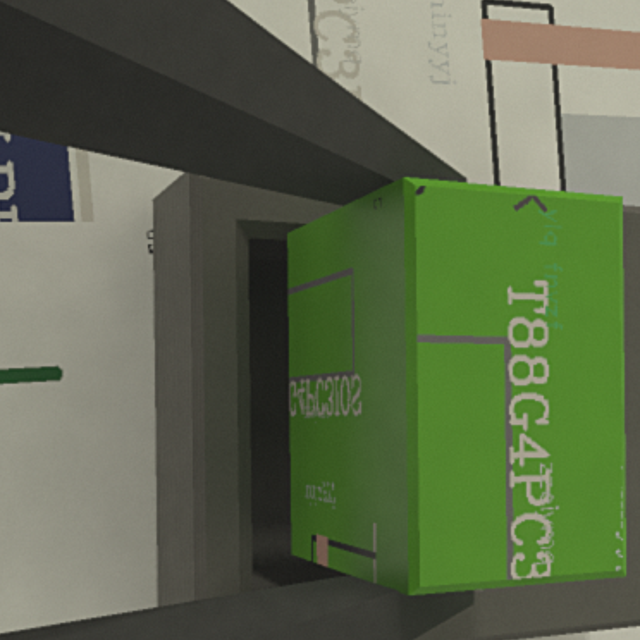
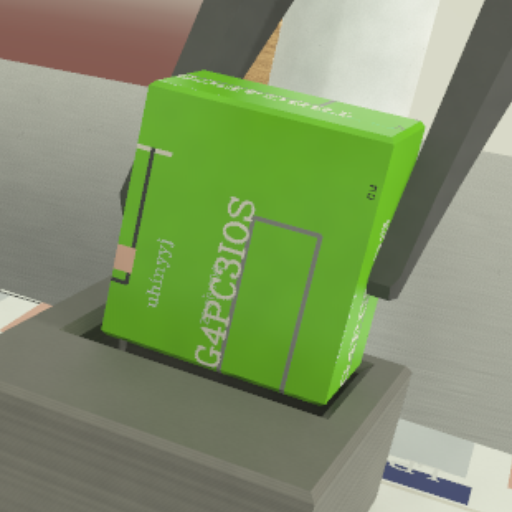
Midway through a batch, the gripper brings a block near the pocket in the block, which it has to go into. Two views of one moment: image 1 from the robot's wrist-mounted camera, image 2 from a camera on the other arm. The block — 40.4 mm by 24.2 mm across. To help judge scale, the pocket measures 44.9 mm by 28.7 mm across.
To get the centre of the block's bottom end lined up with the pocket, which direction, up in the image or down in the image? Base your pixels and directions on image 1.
down
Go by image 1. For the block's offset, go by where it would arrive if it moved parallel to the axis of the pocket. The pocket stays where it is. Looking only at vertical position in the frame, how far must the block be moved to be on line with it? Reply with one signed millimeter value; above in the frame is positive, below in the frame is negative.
-2.7 mm
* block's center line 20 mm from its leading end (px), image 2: (256, 244)
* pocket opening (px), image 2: (219, 347)
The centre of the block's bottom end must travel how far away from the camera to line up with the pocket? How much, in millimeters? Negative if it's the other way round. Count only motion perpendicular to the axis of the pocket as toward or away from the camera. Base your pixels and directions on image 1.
-1.9
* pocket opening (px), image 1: (365, 414)
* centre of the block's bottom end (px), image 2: (231, 351)
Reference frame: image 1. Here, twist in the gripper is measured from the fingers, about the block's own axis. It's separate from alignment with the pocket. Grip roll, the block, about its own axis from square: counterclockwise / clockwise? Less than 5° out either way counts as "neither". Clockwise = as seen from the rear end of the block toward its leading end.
neither
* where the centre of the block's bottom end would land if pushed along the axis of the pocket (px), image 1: (379, 394)
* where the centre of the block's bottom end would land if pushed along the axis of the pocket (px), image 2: (230, 354)
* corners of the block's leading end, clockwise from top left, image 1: (292, 241), (459, 251), (462, 536), (296, 546)
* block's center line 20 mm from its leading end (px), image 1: (435, 391)
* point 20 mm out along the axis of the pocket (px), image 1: (419, 414)
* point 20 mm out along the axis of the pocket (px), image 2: (243, 241)
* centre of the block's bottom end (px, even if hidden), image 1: (380, 393)
